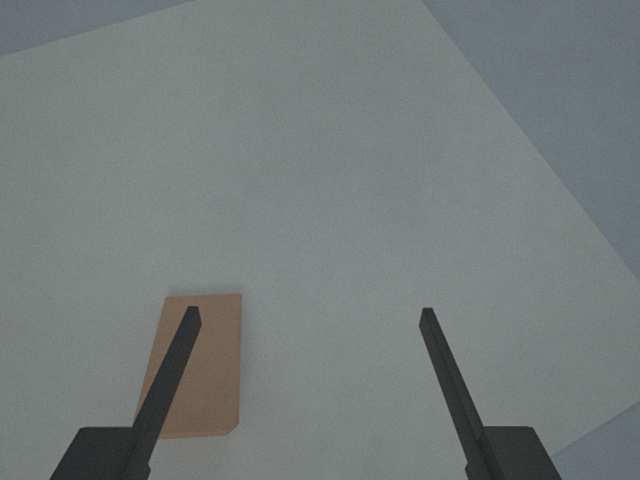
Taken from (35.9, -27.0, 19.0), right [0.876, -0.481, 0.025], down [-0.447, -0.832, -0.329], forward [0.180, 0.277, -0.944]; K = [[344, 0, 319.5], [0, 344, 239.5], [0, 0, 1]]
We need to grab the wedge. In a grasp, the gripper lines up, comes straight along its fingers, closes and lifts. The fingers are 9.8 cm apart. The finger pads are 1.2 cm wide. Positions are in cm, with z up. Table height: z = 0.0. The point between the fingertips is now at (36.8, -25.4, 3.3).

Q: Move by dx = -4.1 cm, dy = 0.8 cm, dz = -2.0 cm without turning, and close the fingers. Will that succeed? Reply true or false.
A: true
